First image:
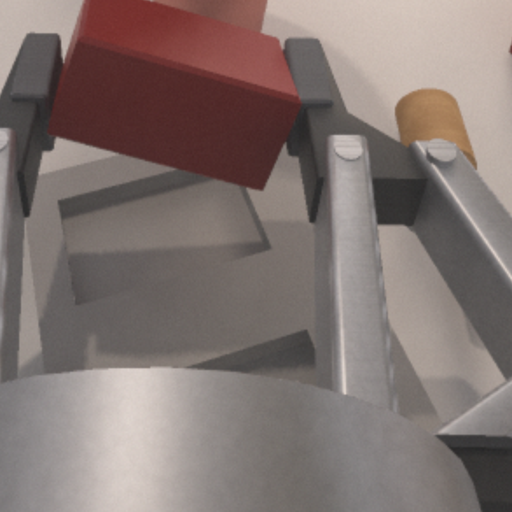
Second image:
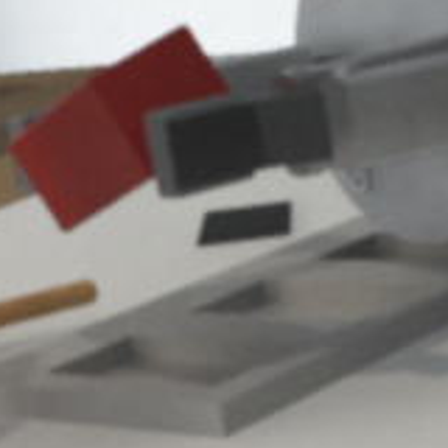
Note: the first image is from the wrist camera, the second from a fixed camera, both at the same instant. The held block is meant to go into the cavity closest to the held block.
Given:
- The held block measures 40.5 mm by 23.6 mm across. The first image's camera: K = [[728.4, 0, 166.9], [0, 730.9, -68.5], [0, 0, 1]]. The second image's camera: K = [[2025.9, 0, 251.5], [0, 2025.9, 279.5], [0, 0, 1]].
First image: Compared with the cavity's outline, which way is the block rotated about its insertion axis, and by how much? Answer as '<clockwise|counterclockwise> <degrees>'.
clockwise 16.4
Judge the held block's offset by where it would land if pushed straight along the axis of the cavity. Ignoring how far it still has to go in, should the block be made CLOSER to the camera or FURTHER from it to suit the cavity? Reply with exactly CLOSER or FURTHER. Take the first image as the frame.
FURTHER
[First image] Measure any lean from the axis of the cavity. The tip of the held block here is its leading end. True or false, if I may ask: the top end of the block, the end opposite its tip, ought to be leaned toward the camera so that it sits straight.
True
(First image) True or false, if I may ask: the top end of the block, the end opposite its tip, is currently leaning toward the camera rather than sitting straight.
False
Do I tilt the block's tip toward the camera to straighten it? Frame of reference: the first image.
No.
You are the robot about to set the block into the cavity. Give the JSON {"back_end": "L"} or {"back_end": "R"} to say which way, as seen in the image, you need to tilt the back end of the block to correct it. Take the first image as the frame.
{"back_end": "L"}
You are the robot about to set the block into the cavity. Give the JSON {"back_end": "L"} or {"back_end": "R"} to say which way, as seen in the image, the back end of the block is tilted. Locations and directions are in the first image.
{"back_end": "R"}
